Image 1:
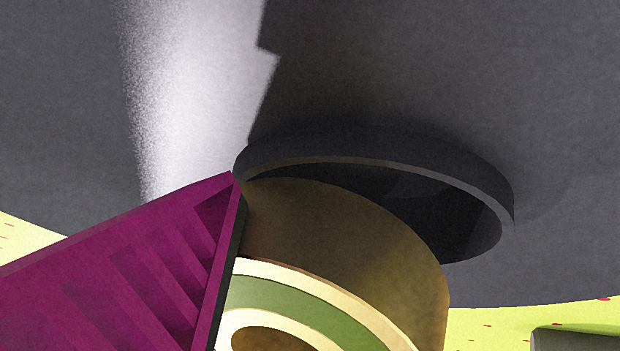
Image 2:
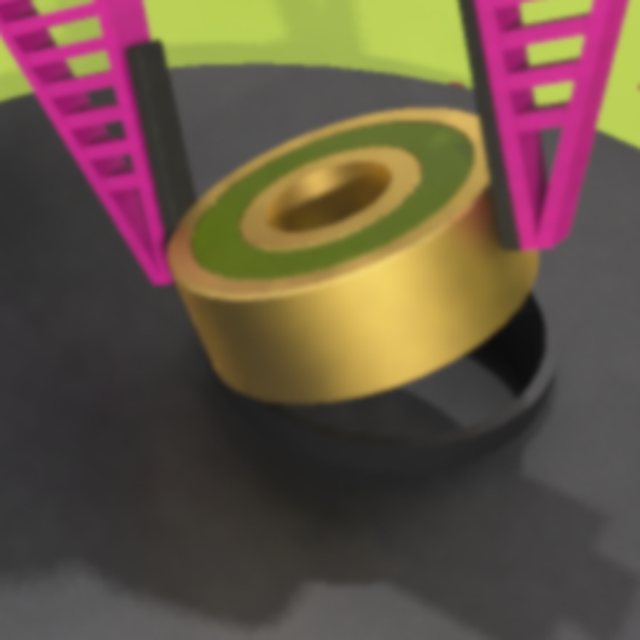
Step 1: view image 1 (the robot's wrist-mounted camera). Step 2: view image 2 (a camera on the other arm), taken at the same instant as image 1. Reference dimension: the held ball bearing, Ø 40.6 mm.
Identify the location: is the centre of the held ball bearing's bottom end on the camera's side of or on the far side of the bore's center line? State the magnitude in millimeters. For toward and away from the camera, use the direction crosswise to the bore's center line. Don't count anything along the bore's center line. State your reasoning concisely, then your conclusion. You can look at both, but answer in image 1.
Image 1: leading end at (316, 280), bore at (362, 226)
Image 2: leading end at (368, 298), bore at (380, 318)
Let g be the gap along the axis, d the offset away from image 1's camera, and s the offset to the right in image 1
s ≈ -6.0 mm
In image 1 it looks 9.4 mm out along the axis: 0.93 g + 0.36 d + 0.02 s = 9.4
In image 2 it looks 2.1 mm out along the axis: 0.74 g - 0.46 d + 0.49 s = 2.1
Solving: g = 8.9 mm, d = 3.4 mm
Final answer: Far side, 3.4 mm
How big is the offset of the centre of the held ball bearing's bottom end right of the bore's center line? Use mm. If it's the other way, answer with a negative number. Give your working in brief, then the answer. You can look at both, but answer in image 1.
Leading end at (316, 280), bore at (362, 226)
Gap along the axis ≈ 8.9 mm
Pushed straight in, it lands at (325, 227)
Its miss has a component of 36.8 px left
Scale that way ≈ 6.14 px/mm
Offset = 36.8 / 6.14 = 6.0 mm
Final answer: -6.0
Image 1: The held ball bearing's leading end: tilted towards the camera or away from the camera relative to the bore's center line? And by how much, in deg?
Away, 24°
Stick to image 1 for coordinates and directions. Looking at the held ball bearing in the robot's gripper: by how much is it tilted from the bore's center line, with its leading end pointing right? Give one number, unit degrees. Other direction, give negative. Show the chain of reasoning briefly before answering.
Leading end at (316, 280)
10 mm back along its center line: (294, 333)
If it were straight, that would be at (306, 346)
The difference has a component of 12.0 px left
At about 6.86 px/mm, that's 12.0 / 6.86 = 1.7 mm
Its back end leans asin(1.7 / 10) = 10° that way, so its leading end points right
Final answer: 10
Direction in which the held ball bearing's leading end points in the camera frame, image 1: [0.33, -0.59, 0.74]
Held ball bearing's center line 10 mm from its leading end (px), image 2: (341, 229)
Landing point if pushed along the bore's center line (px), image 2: (361, 351)
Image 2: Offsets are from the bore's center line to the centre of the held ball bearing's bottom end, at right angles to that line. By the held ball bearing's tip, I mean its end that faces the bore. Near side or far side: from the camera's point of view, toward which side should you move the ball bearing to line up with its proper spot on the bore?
Far side
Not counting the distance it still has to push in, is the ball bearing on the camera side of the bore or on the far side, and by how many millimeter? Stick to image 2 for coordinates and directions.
On the camera side, 6.6 mm.
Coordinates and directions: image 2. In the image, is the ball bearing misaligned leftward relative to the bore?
Yes
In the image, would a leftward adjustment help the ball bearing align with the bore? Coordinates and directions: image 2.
No
